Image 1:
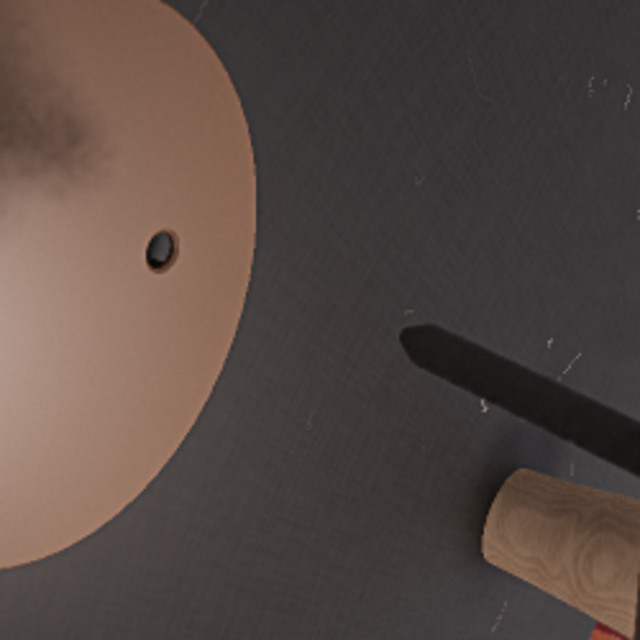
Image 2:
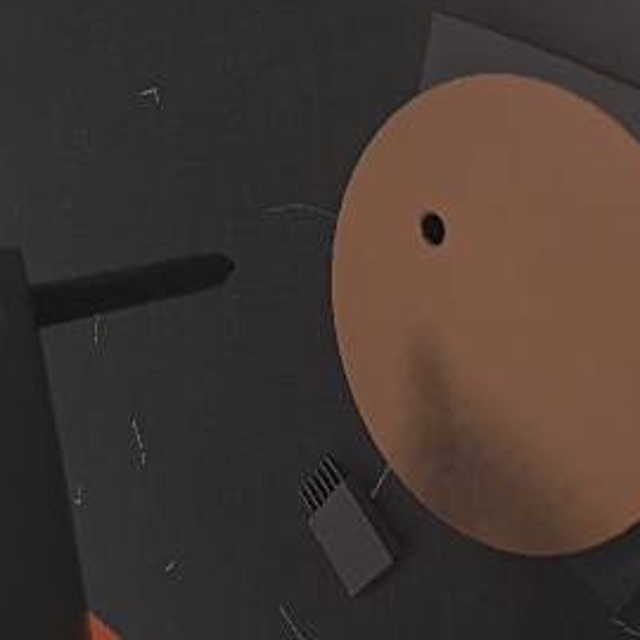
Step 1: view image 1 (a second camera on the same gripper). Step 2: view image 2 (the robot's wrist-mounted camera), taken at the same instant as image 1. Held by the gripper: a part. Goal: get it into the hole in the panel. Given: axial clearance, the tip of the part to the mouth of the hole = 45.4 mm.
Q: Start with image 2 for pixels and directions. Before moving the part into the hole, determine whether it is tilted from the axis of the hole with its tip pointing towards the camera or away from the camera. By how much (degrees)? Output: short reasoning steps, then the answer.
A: If it were straight, the part would be seen about 54° from end-on
It's seen about 47° from end-on
Its rear end leans 54 - 47 = 7° towards the camera, so its tip points away from the camera
Final answer: Away, 7°
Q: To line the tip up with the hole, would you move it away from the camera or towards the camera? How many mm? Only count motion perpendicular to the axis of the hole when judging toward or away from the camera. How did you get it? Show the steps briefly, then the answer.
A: Image 2: tip at x=229, y=265, hole at x=430, y=230
Image 1: tip at x=404, y=334, hole at x=162, y=251
Let g be the gap along the axis, d the offset away from image 2's camera, and s the offset downward in image 2
s ≈ -0.3 mm
In image 2 it looks 28.0 mm out along the axis: 0.63 g + 0.77 d = 28.0
In image 1 it looks 0.9 mm across the axis (down is positive): -0.99 d - 0.13 s = 0.9
Solving: g = 45.5 mm, d = -0.9 mm
Final answer: Away, 0.9 mm
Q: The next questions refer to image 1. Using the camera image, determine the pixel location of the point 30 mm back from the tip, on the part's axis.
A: x=620, y=440
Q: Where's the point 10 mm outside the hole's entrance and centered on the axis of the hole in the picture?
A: x=206, y=264
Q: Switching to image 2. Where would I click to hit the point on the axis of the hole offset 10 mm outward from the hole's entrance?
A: x=393, y=237
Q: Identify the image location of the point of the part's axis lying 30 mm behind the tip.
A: x=43, y=304
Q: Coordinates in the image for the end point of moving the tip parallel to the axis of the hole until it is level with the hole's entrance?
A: x=434, y=228
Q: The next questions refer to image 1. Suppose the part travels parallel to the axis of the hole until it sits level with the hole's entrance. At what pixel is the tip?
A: x=161, y=257
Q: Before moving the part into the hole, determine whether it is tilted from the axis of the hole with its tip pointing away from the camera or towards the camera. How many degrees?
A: Away, 1°
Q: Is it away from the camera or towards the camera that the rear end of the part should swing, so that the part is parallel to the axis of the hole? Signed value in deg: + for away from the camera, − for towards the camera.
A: 1
